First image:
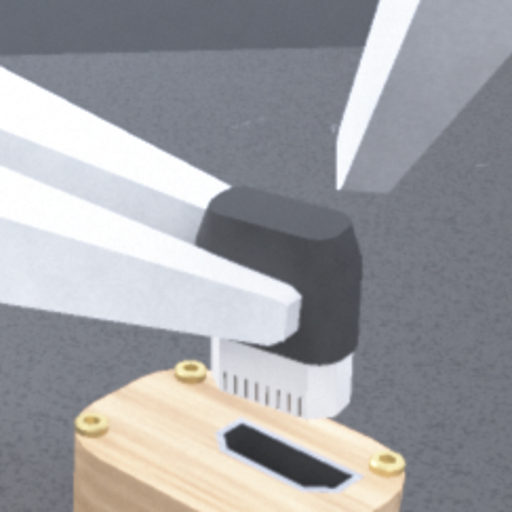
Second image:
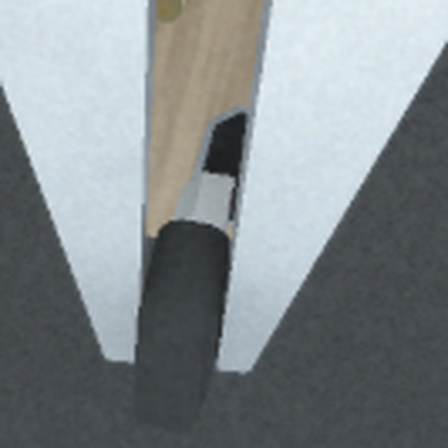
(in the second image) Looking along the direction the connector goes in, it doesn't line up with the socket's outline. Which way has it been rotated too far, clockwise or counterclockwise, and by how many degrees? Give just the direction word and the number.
counterclockwise 8

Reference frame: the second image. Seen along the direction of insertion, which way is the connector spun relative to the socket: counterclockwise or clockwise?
It's spun counterclockwise.

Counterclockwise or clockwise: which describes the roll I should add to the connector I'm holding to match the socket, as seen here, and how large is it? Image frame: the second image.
Clockwise, 8°.

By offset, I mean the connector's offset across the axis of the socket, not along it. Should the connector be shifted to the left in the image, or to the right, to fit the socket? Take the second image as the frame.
It should be shifted to the right.

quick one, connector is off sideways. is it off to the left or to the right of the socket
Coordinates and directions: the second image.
to the left

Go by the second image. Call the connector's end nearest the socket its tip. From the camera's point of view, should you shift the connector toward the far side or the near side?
The far side

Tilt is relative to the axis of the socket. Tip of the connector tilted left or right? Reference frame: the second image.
Right

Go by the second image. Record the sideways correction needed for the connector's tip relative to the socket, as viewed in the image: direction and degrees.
Left, 6°

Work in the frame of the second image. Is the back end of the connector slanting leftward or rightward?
It slants leftward.
